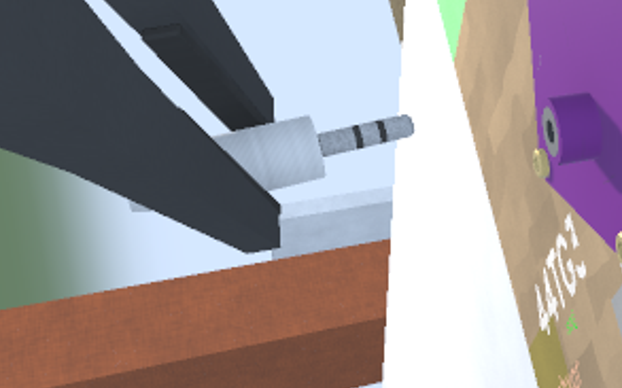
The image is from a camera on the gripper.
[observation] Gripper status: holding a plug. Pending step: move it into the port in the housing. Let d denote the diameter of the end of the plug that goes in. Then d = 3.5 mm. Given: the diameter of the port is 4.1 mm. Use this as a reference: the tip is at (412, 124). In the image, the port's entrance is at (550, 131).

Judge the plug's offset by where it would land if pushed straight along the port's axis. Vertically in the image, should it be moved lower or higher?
Lower
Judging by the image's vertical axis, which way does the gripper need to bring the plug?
Down
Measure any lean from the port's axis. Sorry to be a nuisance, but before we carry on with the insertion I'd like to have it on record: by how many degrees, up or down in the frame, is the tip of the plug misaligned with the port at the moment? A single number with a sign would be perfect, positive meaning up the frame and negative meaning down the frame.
+4.9°
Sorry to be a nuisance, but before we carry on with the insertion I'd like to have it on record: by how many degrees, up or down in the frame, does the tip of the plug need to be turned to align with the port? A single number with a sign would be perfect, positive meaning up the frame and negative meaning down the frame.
-4.9°
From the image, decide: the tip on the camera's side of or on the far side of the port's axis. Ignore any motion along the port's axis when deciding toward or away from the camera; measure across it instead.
Camera's side
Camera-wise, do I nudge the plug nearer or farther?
farther
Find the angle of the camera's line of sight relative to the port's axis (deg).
74.6
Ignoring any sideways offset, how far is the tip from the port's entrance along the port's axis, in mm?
24 mm
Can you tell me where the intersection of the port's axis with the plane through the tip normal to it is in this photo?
(405, 154)
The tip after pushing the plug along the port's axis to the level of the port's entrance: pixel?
(566, 102)
